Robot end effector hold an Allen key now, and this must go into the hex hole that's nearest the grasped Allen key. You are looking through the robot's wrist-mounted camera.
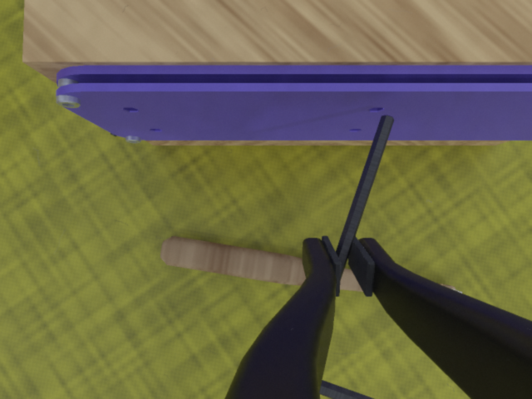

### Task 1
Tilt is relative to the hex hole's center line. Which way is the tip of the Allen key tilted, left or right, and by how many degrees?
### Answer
Right, 18 degrees

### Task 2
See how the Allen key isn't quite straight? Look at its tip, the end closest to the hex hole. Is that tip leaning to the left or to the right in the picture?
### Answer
Right

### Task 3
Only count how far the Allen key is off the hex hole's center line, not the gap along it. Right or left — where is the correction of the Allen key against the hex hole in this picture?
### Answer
Left

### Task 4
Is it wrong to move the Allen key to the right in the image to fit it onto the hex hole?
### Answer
Yes

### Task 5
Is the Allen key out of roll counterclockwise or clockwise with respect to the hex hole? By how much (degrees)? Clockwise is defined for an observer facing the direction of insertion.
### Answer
Hard to tell from this view: somewhere between 10° clockwise and 23° counterclockwise. I'd look again from closer, or from another side.

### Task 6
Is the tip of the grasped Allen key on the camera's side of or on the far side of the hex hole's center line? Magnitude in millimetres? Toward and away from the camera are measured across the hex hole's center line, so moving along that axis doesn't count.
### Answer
camera's side, 6.0 mm

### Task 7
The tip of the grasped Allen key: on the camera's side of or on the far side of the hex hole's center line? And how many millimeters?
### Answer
camera's side, 6.0 mm

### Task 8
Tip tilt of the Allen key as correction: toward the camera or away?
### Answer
As correction, the tip should be tilted 7° toward the camera.

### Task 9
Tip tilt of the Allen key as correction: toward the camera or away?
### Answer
As correction, the tip should be tilted 7° toward the camera.
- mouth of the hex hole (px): [375, 109]
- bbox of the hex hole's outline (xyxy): [368, 107, 383, 111]
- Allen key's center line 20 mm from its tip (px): [365, 185]
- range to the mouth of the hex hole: 11.4 cm
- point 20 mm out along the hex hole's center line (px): [377, 177]
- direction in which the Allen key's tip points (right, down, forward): [0.33, -0.94, 0.05]
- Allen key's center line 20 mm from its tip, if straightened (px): [389, 189]
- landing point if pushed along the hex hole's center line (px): [387, 102]
